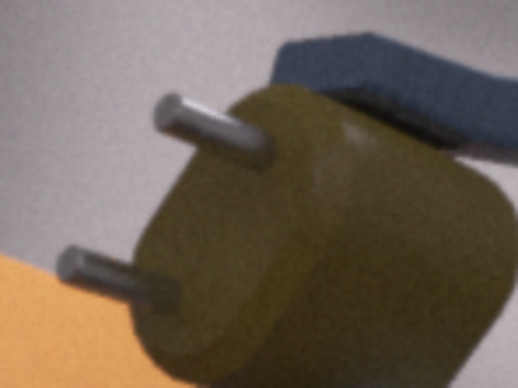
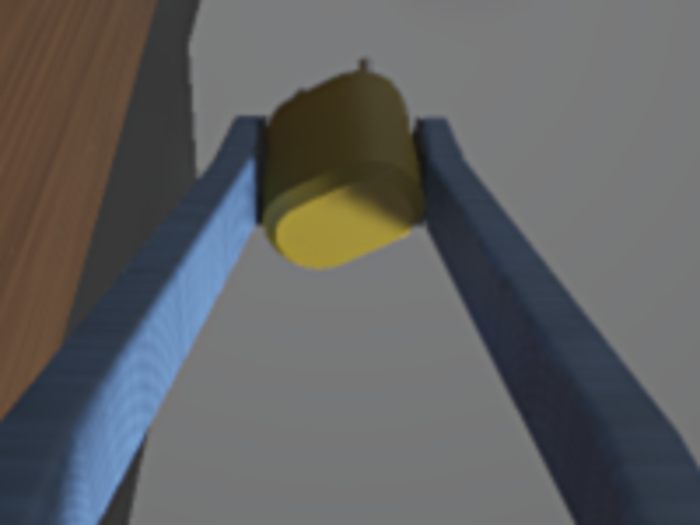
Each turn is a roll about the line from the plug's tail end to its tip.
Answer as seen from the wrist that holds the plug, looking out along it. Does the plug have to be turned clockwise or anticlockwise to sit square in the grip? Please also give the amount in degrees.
30° clockwise
